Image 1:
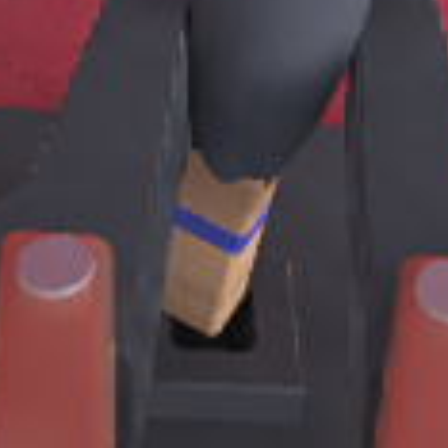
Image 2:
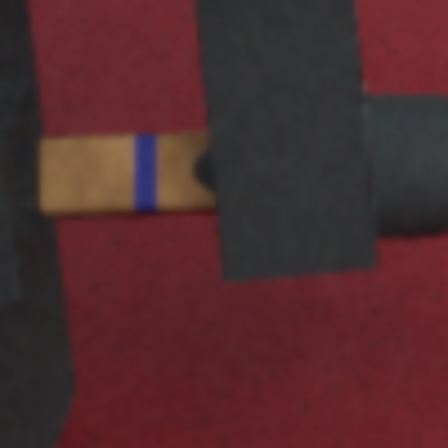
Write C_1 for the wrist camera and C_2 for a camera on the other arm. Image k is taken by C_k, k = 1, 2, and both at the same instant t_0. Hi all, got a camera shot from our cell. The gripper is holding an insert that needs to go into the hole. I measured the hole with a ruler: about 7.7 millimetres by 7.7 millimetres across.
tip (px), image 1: (196, 297)
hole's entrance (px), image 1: (212, 316)
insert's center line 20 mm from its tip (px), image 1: (248, 113)
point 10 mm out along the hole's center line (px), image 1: (223, 226)
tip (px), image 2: (51, 179)
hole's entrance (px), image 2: (25, 187)
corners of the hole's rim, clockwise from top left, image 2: (27, 132), (37, 211), (22, 244), (12, 163)
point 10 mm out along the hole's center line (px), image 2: (132, 180)
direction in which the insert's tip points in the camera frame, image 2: [-0.98, 0.08, 0.20]
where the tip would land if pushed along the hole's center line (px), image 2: (28, 180)
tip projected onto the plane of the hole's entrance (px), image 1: (194, 316)
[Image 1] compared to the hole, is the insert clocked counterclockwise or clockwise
clockwise
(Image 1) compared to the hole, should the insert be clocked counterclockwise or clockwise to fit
counterclockwise
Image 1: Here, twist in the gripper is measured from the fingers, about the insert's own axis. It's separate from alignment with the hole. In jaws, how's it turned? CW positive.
+21°
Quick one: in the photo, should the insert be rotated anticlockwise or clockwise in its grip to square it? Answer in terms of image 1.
It should be rotated anticlockwise in its grip.
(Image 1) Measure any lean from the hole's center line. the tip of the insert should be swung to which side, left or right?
right
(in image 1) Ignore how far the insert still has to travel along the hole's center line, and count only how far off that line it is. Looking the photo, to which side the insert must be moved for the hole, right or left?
Right
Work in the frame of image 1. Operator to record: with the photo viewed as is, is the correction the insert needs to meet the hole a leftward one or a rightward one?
Rightward
